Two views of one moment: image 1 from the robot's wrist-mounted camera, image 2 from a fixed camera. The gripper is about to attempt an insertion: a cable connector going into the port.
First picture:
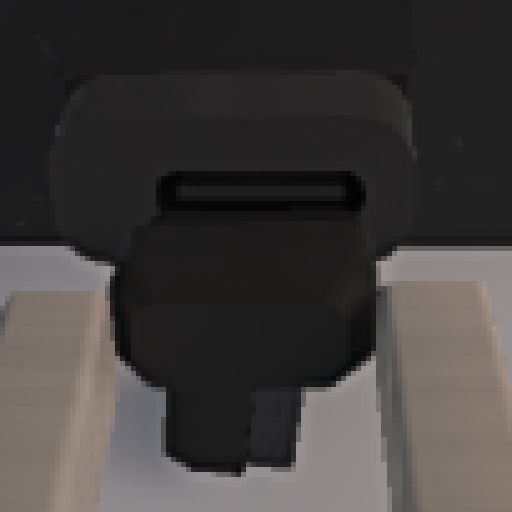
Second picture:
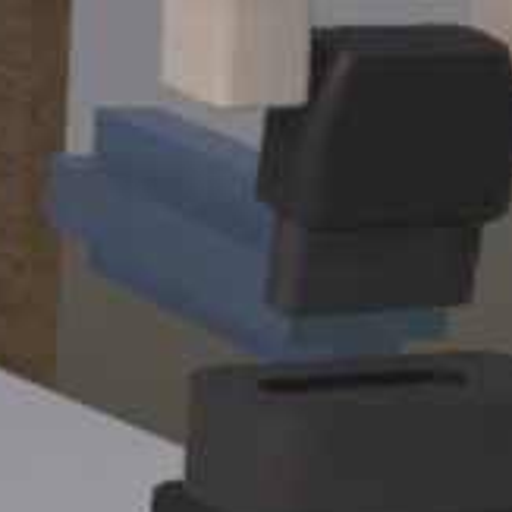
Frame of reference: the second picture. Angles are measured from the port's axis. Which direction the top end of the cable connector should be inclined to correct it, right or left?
It should be inclined to the left.
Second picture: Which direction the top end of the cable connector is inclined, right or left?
It is inclined to the right.
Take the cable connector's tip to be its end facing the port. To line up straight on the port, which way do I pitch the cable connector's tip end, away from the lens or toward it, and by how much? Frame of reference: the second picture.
Toward the lens, 8°
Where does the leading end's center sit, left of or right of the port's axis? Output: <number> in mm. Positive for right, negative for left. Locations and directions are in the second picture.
0.0
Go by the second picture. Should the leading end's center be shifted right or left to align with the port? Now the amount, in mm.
0.0 mm
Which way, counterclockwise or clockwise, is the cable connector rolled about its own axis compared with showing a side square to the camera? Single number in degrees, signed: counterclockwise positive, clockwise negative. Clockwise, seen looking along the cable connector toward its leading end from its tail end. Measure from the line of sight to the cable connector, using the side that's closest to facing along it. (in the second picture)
35
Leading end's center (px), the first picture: [254, 234]
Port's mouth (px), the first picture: [259, 195]
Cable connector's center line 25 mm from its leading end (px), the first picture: [240, 336]
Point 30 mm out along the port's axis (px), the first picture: [241, 348]
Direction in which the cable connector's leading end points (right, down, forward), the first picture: [0.10, -0.41, 0.90]
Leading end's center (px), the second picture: [367, 300]
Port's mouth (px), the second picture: [361, 381]
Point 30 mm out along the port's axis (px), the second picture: [385, 86]
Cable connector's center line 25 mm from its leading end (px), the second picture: [405, 61]
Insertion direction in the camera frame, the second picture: [-0.08, 0.92, 0.38]
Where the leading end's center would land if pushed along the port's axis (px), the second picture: [361, 381]
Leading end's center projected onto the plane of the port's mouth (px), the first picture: [258, 197]
